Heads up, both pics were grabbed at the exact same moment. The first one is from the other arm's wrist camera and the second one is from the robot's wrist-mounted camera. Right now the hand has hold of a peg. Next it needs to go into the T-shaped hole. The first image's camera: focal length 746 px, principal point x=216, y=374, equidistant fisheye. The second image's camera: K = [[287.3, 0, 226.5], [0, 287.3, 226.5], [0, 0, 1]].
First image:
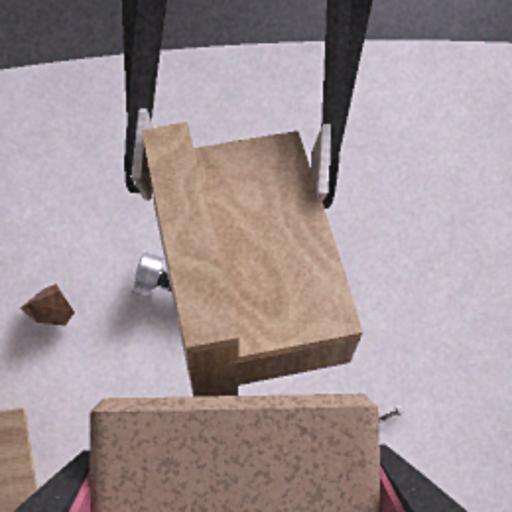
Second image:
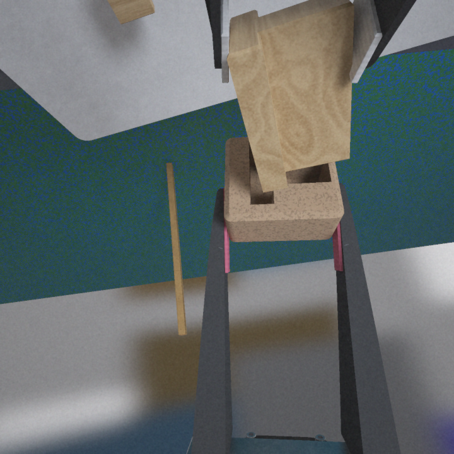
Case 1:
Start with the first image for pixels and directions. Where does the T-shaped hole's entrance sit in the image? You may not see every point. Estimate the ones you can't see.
x=253, y=403

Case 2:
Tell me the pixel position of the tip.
x=276, y=367

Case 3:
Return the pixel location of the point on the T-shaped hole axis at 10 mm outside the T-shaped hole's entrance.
x=251, y=352

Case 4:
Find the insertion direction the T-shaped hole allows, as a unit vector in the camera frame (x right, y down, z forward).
[0.02, 0.99, -0.10]

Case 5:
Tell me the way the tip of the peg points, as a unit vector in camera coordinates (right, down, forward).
[0.20, 0.92, -0.34]

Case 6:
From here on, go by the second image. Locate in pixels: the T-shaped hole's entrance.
x=288, y=169

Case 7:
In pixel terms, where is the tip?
x=301, y=158

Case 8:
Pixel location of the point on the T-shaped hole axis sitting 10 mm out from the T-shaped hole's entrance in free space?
x=290, y=154

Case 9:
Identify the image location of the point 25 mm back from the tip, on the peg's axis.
x=294, y=100

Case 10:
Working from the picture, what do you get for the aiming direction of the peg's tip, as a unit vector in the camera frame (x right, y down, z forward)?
[0.29, 0.62, 0.73]

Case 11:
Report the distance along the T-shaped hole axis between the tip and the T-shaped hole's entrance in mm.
7 mm

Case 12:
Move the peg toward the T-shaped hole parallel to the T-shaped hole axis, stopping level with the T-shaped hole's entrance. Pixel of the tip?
x=299, y=168

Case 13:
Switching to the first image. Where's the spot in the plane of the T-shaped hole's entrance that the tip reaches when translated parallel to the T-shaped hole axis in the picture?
x=277, y=403

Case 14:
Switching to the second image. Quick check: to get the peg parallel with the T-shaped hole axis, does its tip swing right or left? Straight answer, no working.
left

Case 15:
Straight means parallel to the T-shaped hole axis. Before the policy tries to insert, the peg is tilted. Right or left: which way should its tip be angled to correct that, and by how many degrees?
Left, 14 degrees

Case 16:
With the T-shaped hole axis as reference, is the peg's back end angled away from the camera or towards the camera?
away

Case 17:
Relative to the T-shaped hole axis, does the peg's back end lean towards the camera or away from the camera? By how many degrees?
11 degrees away

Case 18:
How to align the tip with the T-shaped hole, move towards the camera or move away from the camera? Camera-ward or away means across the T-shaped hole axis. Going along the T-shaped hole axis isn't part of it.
towards

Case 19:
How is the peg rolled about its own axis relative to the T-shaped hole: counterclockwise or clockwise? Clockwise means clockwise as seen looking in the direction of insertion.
counterclockwise

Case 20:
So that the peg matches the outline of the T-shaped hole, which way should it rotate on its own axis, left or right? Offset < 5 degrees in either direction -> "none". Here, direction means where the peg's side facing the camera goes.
none
